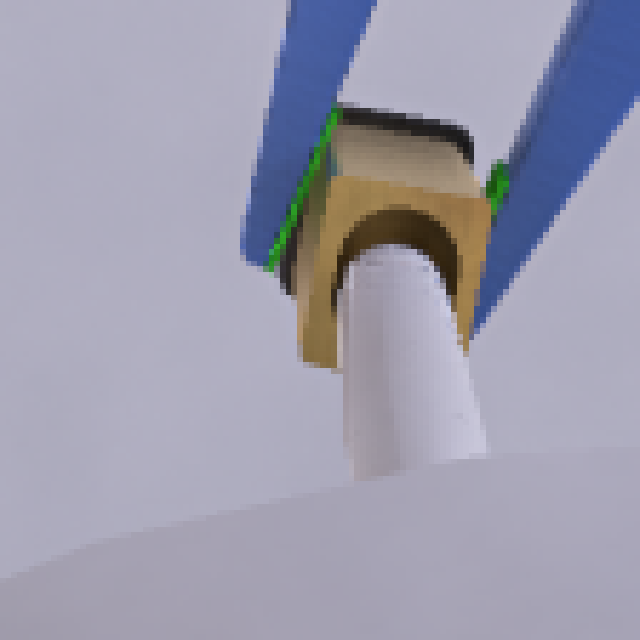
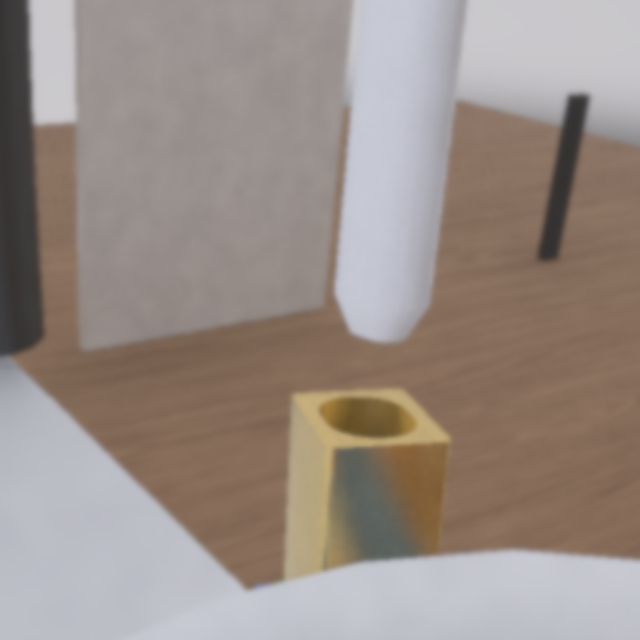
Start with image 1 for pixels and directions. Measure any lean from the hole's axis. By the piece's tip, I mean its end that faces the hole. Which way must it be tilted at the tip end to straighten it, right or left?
left
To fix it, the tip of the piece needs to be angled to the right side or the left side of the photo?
It needs to be angled to the left side.
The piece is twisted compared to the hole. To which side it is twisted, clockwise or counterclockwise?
Counterclockwise
